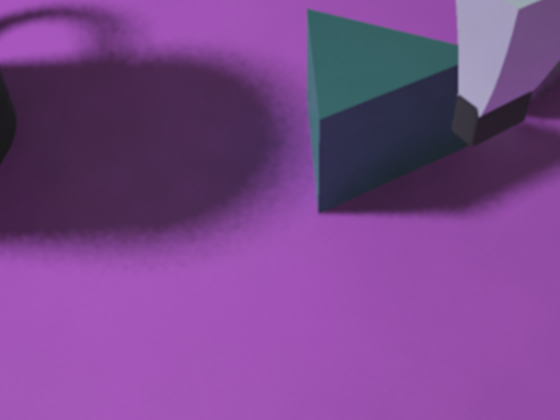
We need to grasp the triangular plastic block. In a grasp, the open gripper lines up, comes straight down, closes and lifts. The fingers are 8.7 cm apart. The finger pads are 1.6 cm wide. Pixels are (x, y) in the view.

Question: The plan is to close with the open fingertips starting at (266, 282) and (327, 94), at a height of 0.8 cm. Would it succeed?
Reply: No
